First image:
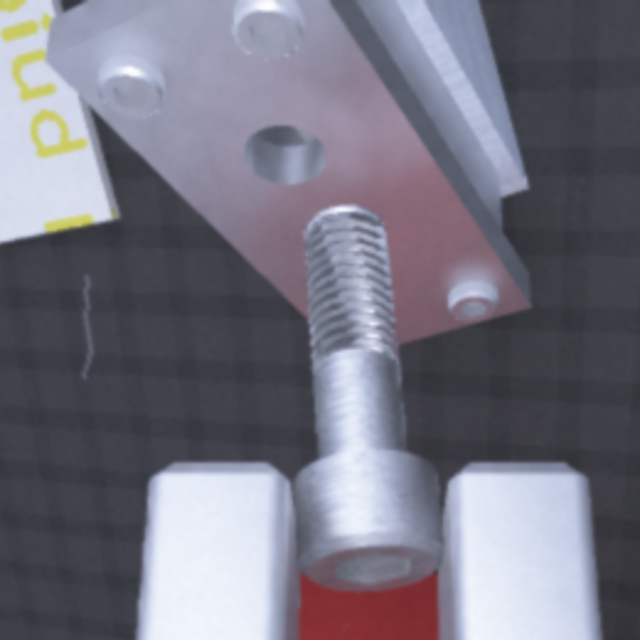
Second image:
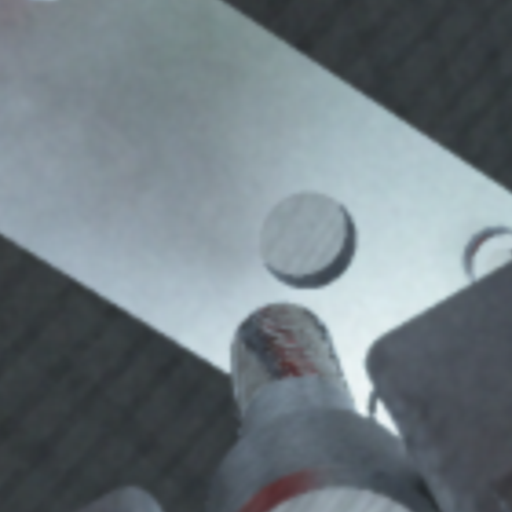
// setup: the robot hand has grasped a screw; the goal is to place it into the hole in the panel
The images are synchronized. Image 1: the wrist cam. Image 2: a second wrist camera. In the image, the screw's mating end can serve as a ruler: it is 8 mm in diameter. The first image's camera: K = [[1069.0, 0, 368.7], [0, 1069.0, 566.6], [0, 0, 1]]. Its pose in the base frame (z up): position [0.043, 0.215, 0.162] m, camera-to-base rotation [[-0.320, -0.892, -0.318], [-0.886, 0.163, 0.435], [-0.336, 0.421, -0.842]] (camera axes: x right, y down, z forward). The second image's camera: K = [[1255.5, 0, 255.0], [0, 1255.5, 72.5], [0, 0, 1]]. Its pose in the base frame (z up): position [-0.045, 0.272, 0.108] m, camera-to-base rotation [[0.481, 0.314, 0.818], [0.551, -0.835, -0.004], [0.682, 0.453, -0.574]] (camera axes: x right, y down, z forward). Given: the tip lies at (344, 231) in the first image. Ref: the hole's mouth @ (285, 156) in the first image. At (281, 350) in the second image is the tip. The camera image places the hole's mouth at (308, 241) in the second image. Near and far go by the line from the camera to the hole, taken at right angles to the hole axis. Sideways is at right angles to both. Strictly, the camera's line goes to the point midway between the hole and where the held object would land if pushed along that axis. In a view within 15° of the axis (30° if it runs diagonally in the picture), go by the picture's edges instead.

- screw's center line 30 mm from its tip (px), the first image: (368, 523)
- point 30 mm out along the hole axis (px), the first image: (276, 420)
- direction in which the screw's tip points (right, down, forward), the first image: [-0.08, -0.93, 0.35]
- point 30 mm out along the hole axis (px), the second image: (388, 348)
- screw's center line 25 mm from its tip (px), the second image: (316, 505)
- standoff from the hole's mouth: 11.6 mm
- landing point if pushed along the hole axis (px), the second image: (262, 308)
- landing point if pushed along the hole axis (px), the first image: (345, 133)

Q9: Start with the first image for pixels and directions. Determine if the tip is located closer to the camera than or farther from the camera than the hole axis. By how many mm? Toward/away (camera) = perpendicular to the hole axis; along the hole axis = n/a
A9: closer, 3.5 mm

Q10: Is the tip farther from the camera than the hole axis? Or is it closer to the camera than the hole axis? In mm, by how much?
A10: closer, 3.5 mm

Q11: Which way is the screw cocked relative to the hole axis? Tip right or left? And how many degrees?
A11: left, 4°

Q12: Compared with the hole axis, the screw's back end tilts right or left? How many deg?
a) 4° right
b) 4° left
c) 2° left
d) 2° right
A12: a

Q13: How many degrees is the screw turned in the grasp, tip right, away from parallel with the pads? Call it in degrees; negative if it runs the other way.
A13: -4

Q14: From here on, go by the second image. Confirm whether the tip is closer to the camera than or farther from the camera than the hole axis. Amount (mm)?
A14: farther, 3.0 mm

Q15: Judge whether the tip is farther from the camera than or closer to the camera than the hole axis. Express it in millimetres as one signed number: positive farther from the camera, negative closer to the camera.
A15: 3.0
